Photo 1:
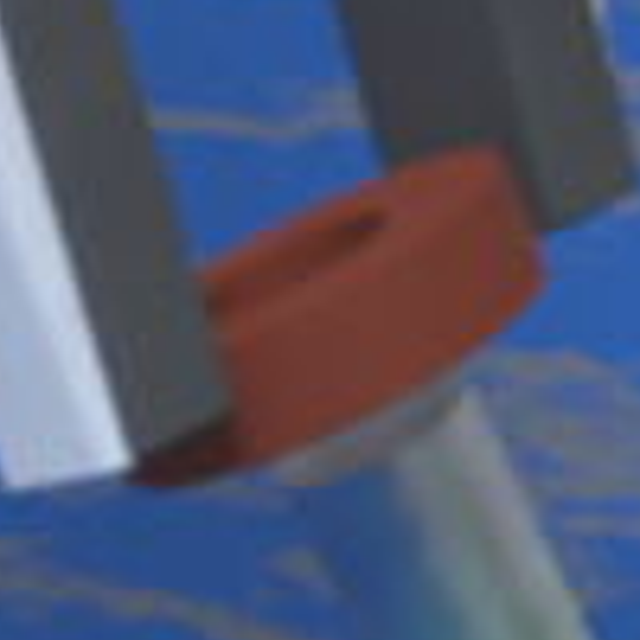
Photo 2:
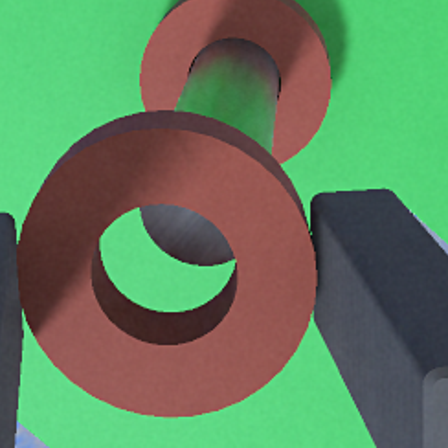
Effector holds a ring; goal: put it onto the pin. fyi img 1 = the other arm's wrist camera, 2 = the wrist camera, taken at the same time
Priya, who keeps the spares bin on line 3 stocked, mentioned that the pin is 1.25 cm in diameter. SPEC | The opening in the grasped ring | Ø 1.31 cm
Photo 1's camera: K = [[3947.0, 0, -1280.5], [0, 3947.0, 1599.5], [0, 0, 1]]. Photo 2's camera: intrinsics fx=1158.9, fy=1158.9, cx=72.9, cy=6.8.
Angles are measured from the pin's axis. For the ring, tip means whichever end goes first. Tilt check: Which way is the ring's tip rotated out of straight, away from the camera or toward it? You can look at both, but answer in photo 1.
The tip is rotated 5.0° toward the camera.
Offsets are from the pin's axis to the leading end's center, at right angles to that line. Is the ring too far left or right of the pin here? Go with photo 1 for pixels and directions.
left
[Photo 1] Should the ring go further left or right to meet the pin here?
right
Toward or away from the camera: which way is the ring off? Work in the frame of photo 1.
Toward the camera
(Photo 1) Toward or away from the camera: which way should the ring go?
Away from the camera
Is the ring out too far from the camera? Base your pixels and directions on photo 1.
No
